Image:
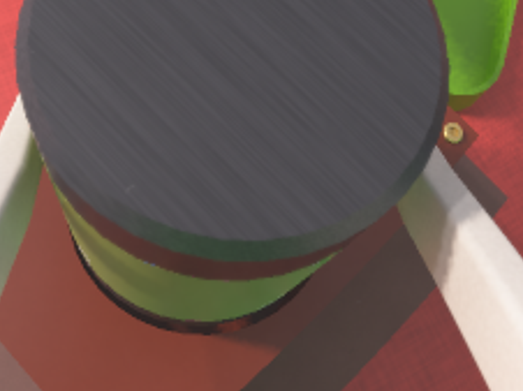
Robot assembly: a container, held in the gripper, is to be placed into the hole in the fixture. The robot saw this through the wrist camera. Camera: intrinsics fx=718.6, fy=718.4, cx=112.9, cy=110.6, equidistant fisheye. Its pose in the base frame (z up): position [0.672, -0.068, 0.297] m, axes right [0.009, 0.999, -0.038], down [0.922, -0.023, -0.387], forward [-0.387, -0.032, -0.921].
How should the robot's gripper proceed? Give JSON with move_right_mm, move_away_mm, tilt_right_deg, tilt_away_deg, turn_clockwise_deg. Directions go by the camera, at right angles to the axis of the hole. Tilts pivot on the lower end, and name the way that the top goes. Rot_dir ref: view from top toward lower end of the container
{"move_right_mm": 0.8, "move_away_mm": 0.3, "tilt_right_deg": 0, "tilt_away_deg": 0, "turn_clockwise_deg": 0}
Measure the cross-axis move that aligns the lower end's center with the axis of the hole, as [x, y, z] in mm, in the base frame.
[0.0, 0.8, 0.0]
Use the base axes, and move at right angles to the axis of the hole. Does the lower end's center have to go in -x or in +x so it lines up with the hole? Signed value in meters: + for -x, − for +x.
0.0000
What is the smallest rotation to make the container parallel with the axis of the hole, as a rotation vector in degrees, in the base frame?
[0, 0, 0]
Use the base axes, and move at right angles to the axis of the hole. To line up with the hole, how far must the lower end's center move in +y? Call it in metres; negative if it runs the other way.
0.0008
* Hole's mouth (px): [200, 200]
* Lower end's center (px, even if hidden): [197, 199]
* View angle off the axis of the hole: 16°
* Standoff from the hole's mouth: 0.0014 m
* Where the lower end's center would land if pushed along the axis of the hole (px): [197, 201]
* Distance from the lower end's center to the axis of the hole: 0.0008 m
